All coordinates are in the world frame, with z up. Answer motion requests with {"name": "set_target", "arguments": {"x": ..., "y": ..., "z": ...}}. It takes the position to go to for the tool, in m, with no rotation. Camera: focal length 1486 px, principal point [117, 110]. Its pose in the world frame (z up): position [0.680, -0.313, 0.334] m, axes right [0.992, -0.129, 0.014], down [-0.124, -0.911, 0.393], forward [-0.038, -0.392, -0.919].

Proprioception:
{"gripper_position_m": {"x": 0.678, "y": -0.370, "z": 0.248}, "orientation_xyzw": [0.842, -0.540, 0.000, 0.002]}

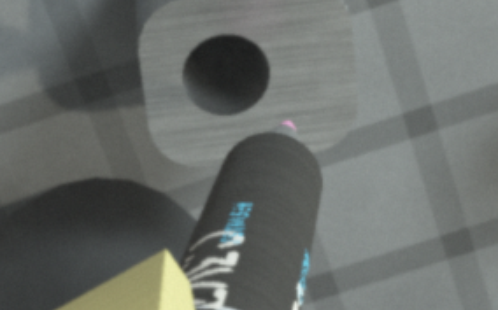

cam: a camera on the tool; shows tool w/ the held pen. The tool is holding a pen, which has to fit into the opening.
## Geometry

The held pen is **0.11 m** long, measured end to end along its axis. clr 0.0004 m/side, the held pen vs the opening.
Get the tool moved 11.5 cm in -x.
{"name": "set_target", "arguments": {"x": 0.563, "y": -0.370, "z": 0.248}}

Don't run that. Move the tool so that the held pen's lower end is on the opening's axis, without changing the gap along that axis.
{"name": "set_target", "arguments": {"x": 0.672, "y": -0.369, "z": 0.248}}
